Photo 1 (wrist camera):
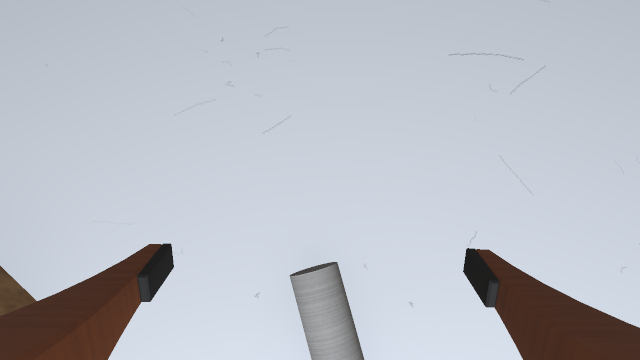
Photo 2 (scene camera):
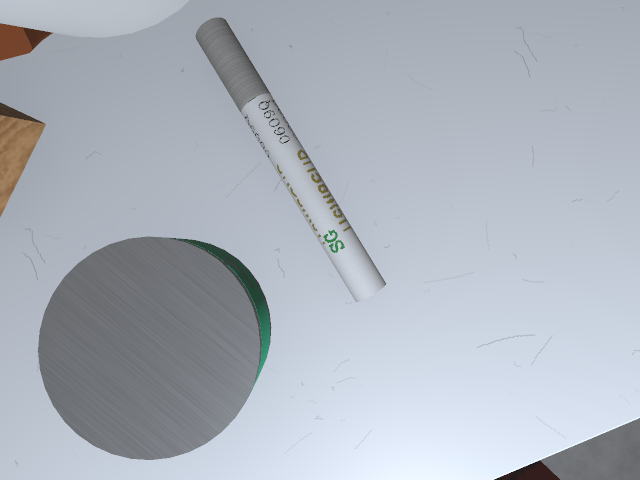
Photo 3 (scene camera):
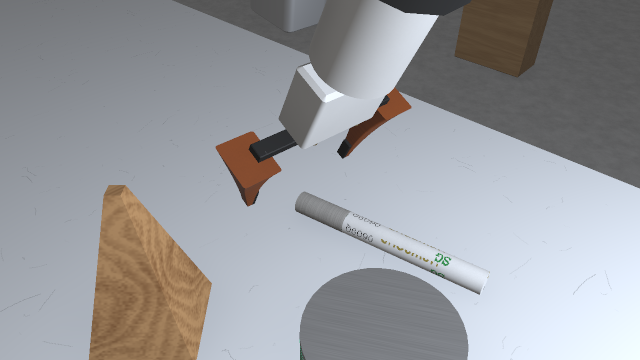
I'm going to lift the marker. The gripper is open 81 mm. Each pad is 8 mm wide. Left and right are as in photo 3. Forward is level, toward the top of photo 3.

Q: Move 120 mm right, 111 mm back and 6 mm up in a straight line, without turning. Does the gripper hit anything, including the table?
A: Yes.
